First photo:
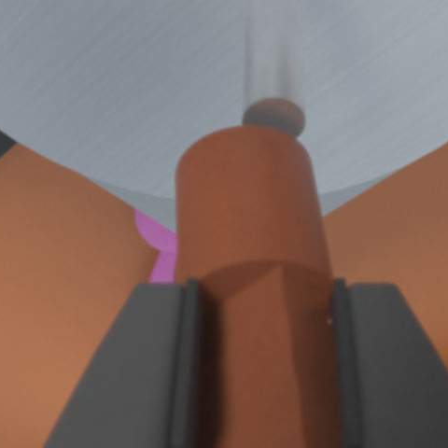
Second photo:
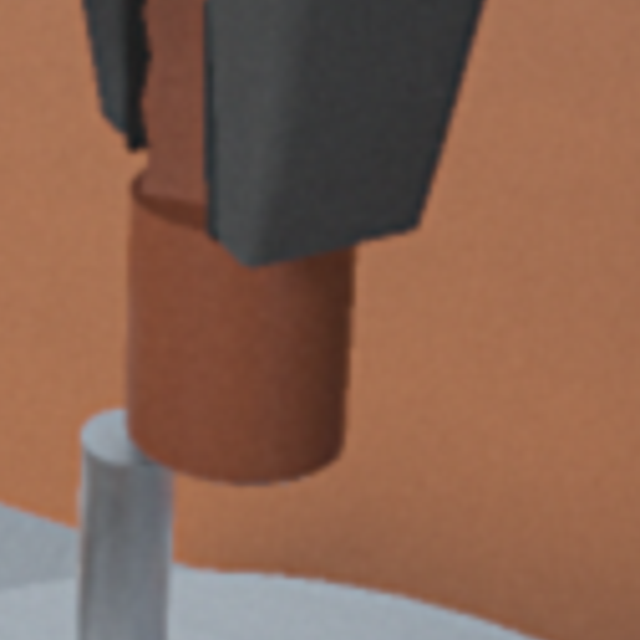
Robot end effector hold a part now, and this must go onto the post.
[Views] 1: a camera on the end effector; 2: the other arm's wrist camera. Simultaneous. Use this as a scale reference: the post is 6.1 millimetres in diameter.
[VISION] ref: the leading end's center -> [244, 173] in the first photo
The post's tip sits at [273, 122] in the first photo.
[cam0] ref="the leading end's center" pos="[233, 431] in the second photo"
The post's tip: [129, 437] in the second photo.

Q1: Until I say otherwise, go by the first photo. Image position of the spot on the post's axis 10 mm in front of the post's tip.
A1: [274, 198]

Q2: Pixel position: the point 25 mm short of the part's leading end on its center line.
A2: [268, 404]

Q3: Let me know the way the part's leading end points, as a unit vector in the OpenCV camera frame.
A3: [-0.10, -0.73, 0.68]

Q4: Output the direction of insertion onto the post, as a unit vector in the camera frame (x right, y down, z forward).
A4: [0.00, -0.71, 0.70]

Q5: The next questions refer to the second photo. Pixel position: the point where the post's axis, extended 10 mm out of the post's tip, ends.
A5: [135, 300]

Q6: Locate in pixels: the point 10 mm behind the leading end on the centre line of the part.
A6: [239, 284]

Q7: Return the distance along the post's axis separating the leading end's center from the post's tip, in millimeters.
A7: 1.2 mm

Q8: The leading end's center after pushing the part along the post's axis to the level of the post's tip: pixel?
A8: [232, 447]

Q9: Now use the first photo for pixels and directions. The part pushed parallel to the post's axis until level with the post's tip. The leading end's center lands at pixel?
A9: [244, 165]

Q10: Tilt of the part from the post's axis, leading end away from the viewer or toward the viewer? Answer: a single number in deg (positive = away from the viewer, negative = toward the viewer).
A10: -1

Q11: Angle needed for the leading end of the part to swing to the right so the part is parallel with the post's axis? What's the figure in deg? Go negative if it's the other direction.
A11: 6

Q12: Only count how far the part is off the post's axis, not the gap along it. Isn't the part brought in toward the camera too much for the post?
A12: No

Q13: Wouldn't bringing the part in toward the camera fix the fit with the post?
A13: Yes

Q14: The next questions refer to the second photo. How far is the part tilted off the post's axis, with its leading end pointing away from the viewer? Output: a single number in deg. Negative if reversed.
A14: -6

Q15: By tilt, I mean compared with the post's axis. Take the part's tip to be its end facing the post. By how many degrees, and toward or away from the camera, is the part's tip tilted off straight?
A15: 6 degrees, toward the camera.
